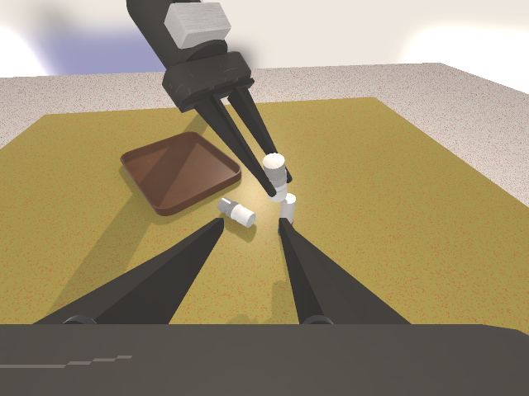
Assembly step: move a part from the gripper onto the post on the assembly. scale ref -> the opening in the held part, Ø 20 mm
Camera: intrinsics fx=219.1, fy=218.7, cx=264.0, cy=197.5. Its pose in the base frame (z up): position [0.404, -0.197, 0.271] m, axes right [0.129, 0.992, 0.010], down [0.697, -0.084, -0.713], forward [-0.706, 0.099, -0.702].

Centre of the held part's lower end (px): (277, 194)
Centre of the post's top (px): (288, 198)
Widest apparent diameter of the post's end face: 15 px
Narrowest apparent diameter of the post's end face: 10 px
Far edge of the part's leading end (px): (278, 186)
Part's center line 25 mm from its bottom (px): (275, 181)
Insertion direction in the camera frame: [-0.01, 0.71, 0.70]
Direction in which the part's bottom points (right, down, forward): [0.12, 0.59, 0.80]
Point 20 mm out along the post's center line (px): (290, 186)
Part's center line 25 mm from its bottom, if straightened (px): (278, 179)
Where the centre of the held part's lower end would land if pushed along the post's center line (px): (277, 197)
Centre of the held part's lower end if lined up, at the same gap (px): (289, 195)

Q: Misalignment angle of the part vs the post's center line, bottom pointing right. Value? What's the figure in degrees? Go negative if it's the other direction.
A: 6

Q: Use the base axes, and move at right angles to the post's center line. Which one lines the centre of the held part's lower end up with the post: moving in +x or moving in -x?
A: +x

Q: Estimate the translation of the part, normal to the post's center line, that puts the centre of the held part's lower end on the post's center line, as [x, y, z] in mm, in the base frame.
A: [3.6, 14.4, 0.0]

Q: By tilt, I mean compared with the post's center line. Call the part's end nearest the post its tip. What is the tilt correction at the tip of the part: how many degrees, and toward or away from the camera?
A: 10° toward the camera

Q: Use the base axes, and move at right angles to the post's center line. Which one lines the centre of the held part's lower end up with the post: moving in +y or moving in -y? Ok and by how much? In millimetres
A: 14 mm +y

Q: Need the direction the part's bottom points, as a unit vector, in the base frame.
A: [-0.14, 0.15, -0.98]
